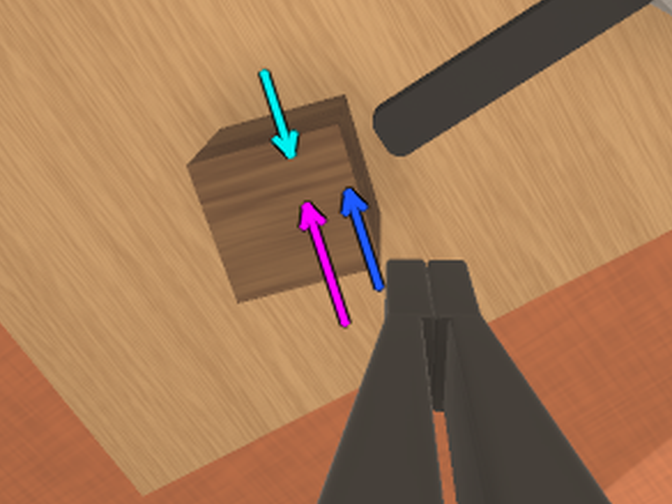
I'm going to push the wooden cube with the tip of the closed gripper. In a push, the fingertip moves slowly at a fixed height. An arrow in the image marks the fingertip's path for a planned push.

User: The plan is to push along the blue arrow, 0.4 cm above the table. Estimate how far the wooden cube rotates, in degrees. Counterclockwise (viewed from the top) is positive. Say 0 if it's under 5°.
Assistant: 18
